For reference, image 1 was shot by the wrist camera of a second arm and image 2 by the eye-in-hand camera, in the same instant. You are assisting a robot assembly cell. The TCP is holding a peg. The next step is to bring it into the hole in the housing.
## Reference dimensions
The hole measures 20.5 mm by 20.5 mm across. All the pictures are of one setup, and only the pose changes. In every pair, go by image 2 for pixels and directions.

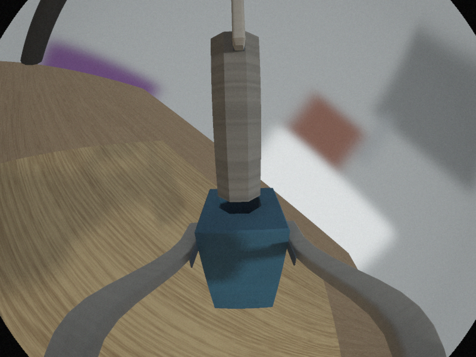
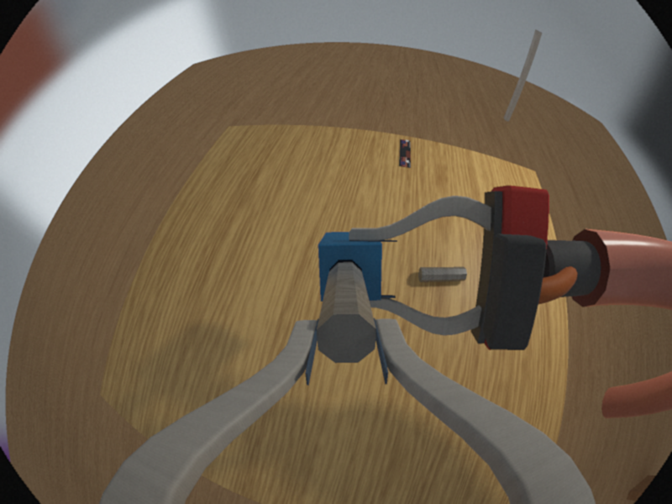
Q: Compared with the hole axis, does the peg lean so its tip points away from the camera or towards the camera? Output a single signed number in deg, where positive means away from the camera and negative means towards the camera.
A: 0
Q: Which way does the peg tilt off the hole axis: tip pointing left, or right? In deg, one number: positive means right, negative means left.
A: 0
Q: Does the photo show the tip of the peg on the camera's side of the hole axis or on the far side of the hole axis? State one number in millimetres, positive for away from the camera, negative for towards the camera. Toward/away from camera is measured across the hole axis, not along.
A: 0.0
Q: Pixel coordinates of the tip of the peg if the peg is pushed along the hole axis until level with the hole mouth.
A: (345, 275)
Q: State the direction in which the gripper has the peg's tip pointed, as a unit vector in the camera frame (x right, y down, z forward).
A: [0.03, -0.19, 0.98]
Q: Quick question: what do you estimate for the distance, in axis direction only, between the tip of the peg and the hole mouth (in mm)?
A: 5.7 mm

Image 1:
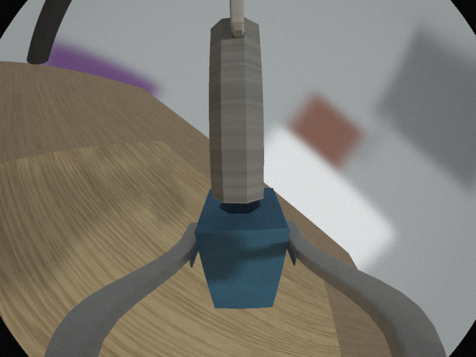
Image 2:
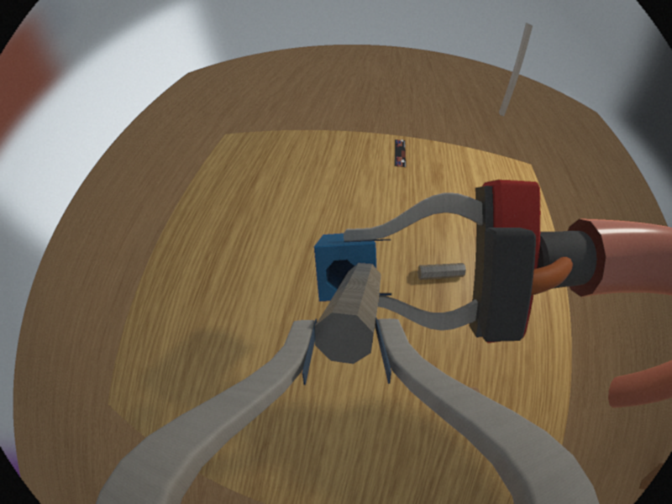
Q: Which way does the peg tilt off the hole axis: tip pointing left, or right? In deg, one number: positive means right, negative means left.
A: 10
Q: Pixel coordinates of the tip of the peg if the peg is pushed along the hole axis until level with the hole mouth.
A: (363, 274)
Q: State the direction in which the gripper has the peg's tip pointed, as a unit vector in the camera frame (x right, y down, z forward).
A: [0.20, -0.18, 0.96]
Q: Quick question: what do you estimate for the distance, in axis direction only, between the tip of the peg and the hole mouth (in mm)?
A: 11.2 mm

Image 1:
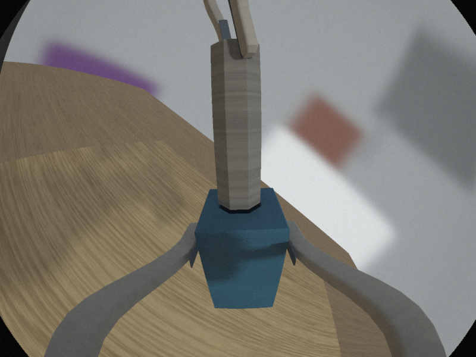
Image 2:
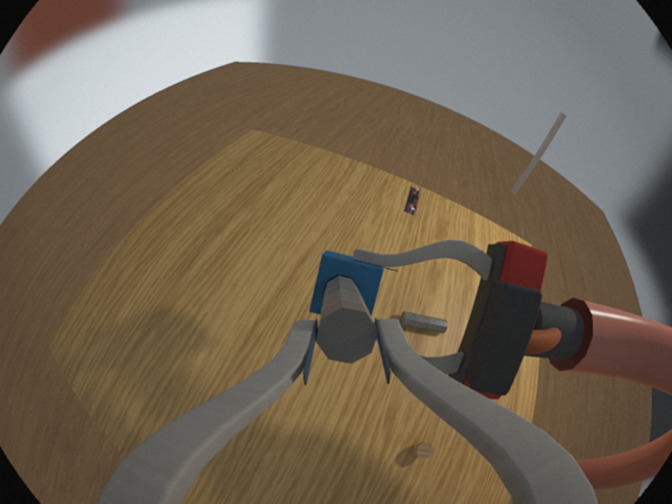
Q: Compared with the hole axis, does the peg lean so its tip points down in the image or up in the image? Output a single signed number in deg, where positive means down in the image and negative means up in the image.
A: 0
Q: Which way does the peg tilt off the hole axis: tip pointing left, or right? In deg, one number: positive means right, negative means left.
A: 0
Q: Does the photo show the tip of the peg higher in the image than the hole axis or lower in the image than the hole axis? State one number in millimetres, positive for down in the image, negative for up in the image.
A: 0.0
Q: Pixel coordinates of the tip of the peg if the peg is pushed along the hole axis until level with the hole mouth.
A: (341, 292)
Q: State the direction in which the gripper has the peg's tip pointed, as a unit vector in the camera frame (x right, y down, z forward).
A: [-0.01, -0.04, 1.00]
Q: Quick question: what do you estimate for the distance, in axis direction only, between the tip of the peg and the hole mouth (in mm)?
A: 2.0 mm

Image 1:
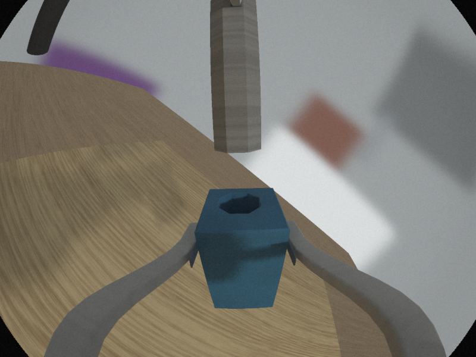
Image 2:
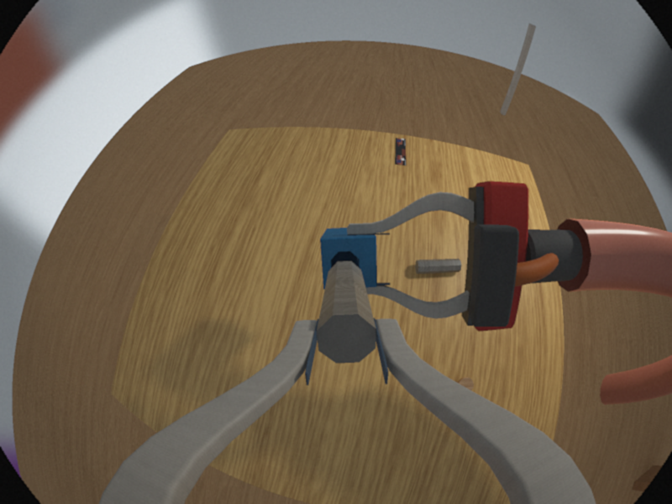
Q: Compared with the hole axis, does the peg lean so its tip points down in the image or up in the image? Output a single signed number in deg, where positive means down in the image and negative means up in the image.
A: 0
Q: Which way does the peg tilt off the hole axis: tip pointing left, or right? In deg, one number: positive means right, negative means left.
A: 0
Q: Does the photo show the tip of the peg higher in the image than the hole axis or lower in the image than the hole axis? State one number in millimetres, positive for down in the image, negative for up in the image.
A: 0.0
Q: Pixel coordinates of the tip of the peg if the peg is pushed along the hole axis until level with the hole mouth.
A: (344, 265)
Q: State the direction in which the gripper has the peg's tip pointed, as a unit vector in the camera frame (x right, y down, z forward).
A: [0.02, -0.20, 0.98]
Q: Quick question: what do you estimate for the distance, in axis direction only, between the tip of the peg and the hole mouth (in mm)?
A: 27.2 mm
